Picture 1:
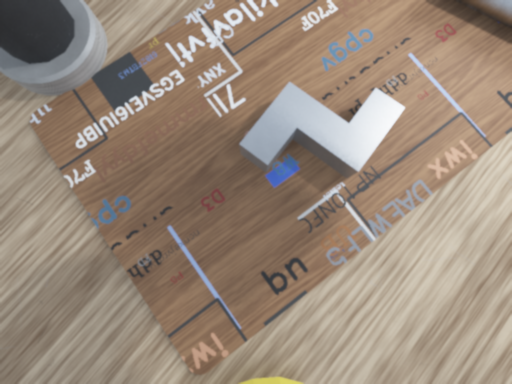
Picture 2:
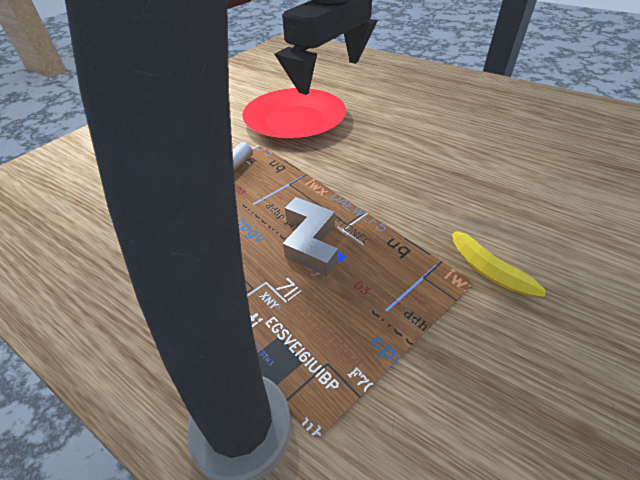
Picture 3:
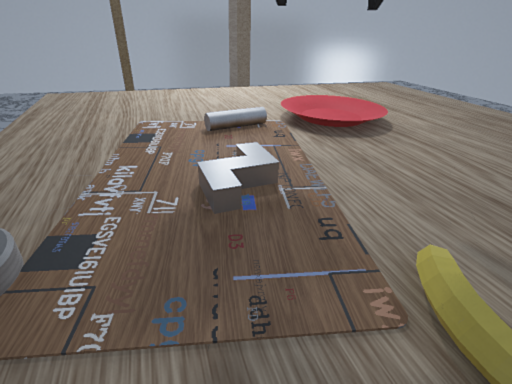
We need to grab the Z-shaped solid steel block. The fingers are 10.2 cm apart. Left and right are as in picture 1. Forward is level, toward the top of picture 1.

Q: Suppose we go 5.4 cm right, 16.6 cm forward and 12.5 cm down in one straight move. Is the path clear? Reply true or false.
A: true
